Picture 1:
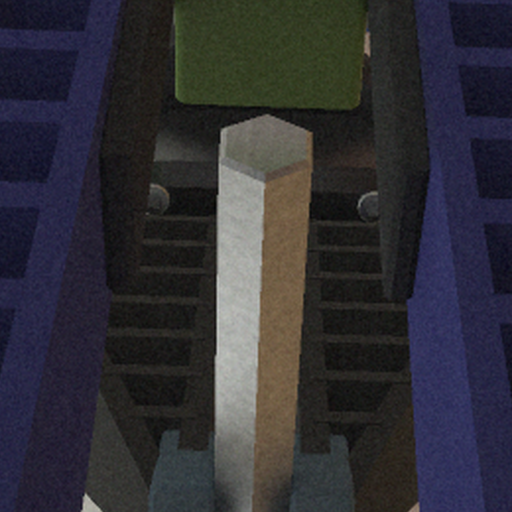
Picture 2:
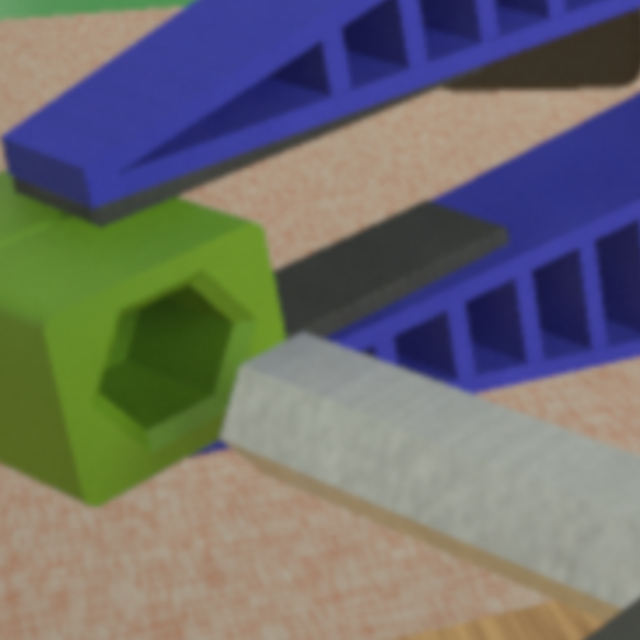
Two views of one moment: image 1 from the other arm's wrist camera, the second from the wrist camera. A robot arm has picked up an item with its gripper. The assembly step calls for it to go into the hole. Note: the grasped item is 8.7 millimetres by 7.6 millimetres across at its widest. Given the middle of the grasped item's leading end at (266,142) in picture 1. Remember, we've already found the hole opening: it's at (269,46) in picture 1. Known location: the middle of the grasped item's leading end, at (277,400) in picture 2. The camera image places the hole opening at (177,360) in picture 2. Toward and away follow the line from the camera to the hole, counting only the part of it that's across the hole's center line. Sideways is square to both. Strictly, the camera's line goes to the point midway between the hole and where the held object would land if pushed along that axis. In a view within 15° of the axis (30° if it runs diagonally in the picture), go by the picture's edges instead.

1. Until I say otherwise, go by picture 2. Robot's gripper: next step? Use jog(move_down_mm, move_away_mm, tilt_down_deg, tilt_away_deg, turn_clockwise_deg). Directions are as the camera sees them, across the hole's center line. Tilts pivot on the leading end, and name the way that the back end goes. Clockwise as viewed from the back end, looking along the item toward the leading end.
jog(0.0, 0.0, 0, 0, 0)
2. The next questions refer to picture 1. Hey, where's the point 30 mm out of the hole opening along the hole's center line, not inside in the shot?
(259,314)
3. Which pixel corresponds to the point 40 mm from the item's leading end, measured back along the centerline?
(254,453)
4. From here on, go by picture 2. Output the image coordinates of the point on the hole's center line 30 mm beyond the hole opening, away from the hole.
(512,494)
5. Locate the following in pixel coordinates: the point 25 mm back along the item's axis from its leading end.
(574,519)
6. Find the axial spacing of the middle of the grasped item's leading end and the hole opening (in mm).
9.8 mm
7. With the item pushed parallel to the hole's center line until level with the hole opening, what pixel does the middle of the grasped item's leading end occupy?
(177,360)
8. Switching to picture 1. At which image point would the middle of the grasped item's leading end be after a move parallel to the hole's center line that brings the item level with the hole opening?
(269,46)
